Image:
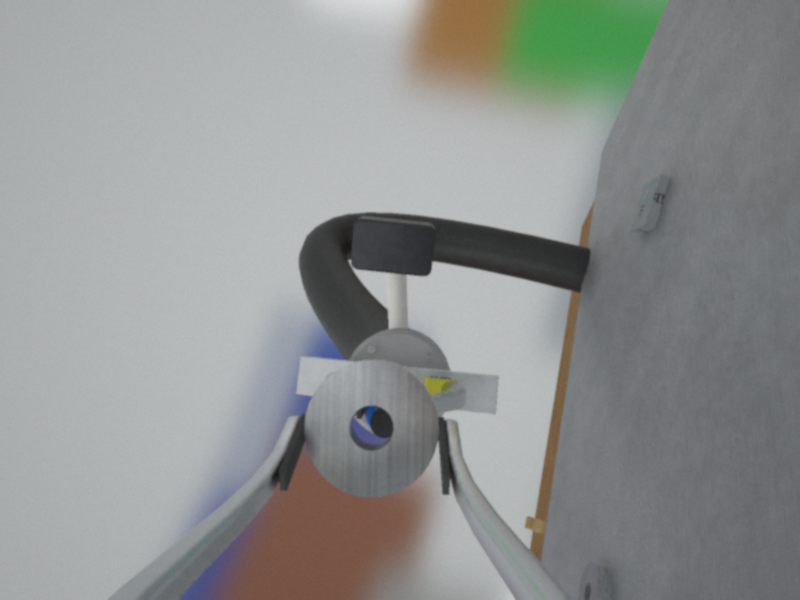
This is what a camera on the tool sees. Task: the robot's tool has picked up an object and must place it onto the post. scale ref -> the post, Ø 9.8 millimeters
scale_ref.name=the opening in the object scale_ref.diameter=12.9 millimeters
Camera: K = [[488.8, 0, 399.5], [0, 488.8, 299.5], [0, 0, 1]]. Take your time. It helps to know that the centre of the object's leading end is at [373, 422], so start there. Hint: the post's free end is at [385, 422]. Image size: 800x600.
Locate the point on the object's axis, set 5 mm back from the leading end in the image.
[372, 425]
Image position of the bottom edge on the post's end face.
[384, 438]
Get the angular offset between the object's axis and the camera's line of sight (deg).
10°
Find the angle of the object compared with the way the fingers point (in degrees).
23°
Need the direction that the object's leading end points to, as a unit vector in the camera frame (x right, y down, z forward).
[0.02, 0.09, 1.00]
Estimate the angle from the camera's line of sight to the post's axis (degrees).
9°
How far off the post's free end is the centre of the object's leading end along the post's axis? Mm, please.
Can't tell exactly from nearly end-on: roughly 0 to 14 mm. A look from the side would help.
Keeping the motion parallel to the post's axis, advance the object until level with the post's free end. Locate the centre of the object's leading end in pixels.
[375, 419]
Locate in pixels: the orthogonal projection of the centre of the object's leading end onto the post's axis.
[383, 426]
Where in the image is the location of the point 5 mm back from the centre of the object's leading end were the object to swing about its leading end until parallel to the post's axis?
[372, 425]
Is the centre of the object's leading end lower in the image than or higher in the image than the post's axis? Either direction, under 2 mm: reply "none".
none
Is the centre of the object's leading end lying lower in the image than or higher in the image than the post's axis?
higher
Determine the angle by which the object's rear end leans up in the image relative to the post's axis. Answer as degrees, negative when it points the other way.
0
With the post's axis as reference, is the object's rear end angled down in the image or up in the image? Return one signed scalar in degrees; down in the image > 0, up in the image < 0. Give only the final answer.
0
